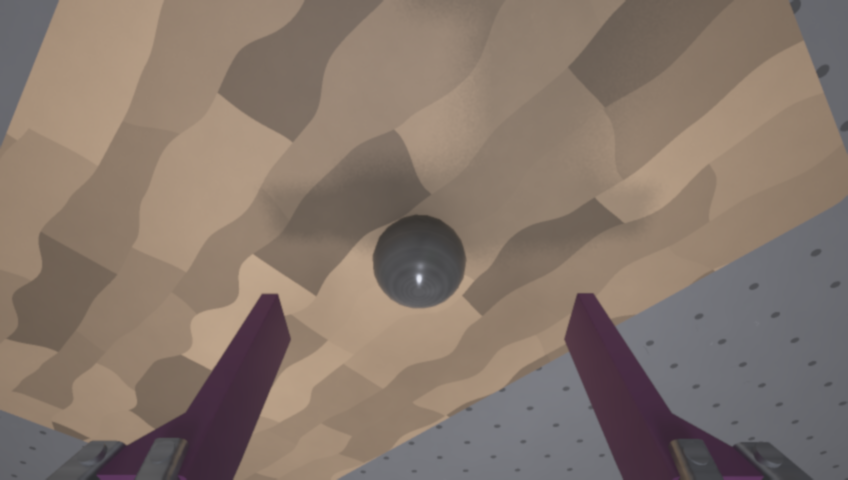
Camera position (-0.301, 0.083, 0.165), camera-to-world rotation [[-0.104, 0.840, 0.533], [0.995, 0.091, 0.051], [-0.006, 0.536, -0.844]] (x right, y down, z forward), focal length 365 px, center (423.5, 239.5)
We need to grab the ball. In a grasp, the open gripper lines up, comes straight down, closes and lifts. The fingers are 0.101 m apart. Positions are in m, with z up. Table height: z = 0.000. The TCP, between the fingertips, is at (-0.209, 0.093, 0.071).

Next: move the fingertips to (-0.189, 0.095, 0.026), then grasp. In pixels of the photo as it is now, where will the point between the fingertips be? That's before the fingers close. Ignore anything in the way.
(426, 282)

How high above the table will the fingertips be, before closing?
0.026 m

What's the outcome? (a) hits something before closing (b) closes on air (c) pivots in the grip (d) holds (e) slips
d

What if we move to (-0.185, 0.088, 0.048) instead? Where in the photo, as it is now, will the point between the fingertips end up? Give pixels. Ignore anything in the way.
(410, 318)

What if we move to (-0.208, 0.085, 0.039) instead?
(408, 263)

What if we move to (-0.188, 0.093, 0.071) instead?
(421, 357)

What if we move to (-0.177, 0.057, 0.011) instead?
(354, 276)
